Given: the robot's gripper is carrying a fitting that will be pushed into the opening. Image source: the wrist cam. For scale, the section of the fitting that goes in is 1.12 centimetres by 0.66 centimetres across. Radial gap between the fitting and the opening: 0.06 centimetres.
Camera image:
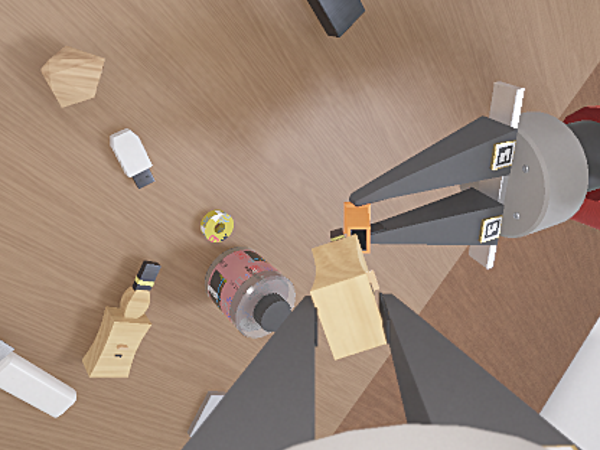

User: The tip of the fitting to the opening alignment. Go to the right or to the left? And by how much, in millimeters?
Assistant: Right, 10.4 mm
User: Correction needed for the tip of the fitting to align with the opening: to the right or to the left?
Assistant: Right
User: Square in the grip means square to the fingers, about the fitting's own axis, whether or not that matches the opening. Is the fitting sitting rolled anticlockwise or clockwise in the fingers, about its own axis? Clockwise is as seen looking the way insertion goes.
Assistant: Anticlockwise
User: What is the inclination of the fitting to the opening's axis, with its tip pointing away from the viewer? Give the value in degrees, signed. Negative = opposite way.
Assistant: 14
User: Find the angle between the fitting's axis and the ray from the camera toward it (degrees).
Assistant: 19 deg
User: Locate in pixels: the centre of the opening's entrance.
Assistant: [358, 240]
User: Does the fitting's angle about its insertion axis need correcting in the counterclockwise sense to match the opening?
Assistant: No.
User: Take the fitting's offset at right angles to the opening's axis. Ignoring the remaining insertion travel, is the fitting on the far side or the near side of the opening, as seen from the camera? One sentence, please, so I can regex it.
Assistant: It is on the near side.
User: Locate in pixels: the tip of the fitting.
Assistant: [339, 238]
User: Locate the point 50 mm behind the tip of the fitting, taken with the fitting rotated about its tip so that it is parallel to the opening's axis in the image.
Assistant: [339, 301]
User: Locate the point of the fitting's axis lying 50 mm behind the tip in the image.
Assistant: [344, 277]
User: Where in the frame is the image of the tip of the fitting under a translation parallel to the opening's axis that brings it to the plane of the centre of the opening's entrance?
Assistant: [339, 233]
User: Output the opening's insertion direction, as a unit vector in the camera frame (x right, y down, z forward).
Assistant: [0.00, -0.44, 0.90]
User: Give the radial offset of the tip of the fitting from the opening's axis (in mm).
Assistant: 11.5 mm
